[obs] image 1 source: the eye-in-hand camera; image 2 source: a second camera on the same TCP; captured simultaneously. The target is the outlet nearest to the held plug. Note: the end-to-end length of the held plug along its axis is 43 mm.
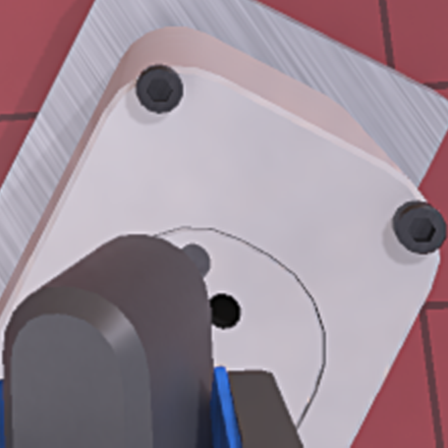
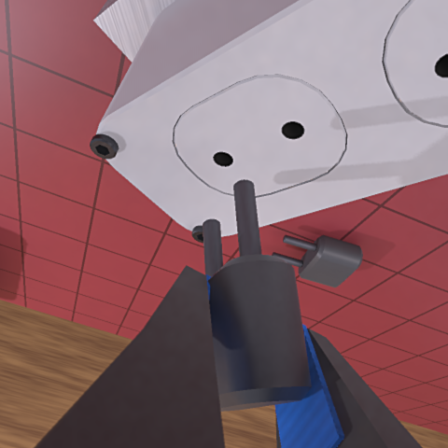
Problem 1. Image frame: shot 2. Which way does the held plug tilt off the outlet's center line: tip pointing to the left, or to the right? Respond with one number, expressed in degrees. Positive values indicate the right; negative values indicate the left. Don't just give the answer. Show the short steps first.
Tip at (226,204)
30 mm back along its center line: (236,337)
If it were straight, that would be at (198,327)
The difference has a component of 40.6 px to the right
At about 5.19 px/mm, that's 40.6 / 5.19 = 7.8 mm
Its rear end leans asin(7.8 / 30) = 15° that way, so its tip points to the left
Answer: -15
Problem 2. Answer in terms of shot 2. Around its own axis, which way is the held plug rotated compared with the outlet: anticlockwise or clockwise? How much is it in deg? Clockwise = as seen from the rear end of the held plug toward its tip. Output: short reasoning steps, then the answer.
Across its tip, its midline runs from (217,203) to (234,205)
Matched to the outlet, that would run from (220,201) to (231,207)
So it's rolled about 30° anticlockwise
Answer: 30° anticlockwise
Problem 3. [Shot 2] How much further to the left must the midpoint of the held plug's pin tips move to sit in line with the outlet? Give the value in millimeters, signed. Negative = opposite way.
-3.9
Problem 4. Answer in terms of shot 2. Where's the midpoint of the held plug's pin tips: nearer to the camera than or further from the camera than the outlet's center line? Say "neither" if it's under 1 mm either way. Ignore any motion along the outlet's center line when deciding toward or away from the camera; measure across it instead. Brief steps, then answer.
Shot 2: tip at (226,204), outlet at (256,145)
Shot 1: tip at (200,336), outlet at (193,370)
Let g be the gap along the axis, d the offset away from shot 2's camera, and s the offset to the right in shot 2
s ≈ -3.9 mm
In shot 2 it looks 14.1 mm out along the axis: 0.69 g + 0.73 d + 0.02 s = 14.1
In shot 1 it looks -3.9 mm out along the axis: 0.42 g - 0.87 d + 0.27 s = -3.9
Solving: g = 11.3 mm, d = 8.7 mm
Answer: further
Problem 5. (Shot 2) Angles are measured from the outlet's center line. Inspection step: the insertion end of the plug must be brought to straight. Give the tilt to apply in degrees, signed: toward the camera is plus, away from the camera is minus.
-10°
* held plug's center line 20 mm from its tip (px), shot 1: (150,397)
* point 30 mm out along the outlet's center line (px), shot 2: (234,256)
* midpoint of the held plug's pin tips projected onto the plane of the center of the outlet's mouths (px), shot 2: (234,168)
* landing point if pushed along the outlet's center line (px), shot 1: (197,301)
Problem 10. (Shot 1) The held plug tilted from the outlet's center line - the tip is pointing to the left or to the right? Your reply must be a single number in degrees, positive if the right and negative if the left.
17
